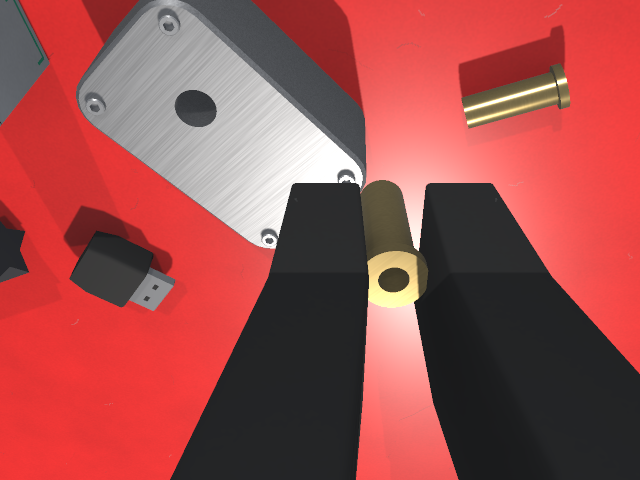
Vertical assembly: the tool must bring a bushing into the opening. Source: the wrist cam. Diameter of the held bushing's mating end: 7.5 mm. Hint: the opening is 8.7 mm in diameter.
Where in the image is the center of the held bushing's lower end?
(381, 199)

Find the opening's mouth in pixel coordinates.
(195, 108)

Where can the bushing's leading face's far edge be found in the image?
(376, 217)

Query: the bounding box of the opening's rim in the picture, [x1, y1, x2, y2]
[174, 89, 216, 127]

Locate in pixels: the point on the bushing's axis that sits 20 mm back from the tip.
(391, 268)

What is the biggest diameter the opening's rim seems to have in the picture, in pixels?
43 px

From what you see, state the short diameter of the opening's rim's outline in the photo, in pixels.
36 px

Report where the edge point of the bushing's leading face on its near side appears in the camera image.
(386, 180)

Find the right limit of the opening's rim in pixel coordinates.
(216, 112)

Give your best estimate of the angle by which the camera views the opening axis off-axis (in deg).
32°

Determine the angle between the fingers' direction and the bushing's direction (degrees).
0°

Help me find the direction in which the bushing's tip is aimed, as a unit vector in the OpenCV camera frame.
[0.00, -0.56, 0.83]

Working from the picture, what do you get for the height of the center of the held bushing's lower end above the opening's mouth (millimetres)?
28.9 mm

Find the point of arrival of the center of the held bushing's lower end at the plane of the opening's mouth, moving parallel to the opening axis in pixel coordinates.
(376, 114)

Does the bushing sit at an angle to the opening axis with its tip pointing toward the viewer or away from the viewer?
Away

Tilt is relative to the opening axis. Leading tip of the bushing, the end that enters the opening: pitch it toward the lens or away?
Toward the lens

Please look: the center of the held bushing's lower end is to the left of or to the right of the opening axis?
Right

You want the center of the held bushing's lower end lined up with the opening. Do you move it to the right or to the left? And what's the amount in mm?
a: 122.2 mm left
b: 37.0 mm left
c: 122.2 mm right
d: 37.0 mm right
b

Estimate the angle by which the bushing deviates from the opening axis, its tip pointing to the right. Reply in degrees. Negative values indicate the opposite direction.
-1
